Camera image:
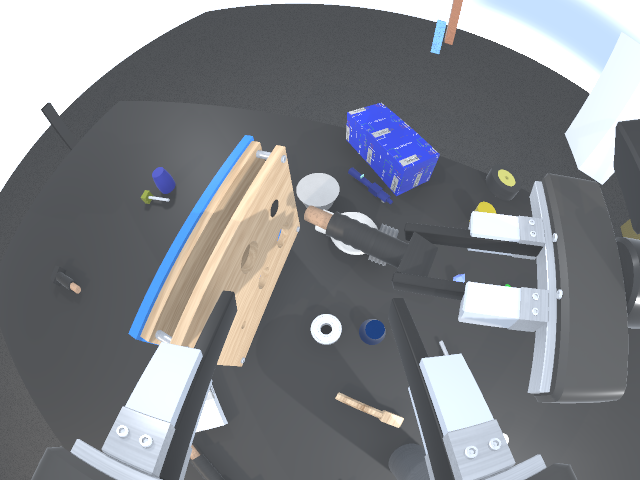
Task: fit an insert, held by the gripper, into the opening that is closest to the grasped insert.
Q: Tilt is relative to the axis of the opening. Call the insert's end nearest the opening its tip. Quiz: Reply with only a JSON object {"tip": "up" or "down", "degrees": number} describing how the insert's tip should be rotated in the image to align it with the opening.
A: {"tip": "down", "degrees": 8}
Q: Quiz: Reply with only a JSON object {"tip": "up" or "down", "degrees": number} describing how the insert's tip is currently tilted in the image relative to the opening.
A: {"tip": "up", "degrees": 8}
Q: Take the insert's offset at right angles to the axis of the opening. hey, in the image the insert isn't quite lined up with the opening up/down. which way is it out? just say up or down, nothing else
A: up
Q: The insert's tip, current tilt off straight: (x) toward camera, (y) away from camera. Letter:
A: y
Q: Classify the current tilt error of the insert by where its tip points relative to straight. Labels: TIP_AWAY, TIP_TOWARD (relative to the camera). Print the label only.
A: TIP_AWAY
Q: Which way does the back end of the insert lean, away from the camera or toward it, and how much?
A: Toward the camera, 8 degrees.
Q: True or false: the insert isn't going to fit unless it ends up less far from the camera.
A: True
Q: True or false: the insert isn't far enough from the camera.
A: False
